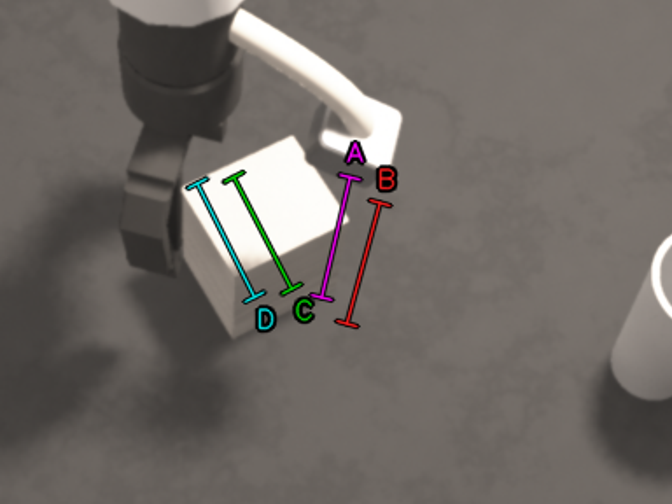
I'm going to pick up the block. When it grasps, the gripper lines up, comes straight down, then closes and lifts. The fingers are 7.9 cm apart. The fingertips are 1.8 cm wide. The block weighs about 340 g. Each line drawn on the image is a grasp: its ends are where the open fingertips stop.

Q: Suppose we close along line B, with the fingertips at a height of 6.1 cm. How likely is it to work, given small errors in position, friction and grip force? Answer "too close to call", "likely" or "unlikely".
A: unlikely
